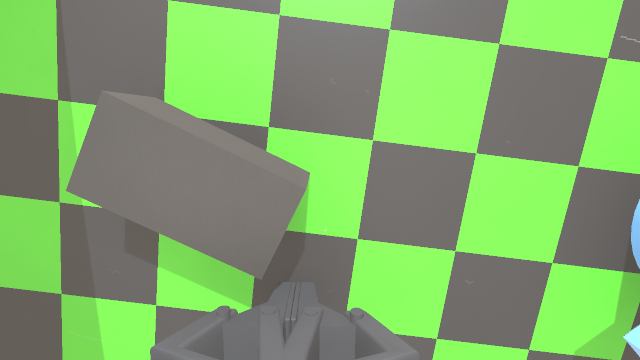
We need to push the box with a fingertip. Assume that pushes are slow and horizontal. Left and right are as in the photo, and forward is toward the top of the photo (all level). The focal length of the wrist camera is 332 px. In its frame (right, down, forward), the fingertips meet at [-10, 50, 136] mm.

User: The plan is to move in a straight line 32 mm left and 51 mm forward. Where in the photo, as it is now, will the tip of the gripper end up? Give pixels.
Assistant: [212, 179]

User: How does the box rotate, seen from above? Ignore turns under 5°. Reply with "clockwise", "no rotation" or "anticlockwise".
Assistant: anticlockwise

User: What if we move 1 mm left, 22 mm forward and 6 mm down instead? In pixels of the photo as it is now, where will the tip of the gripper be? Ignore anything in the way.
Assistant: [293, 246]
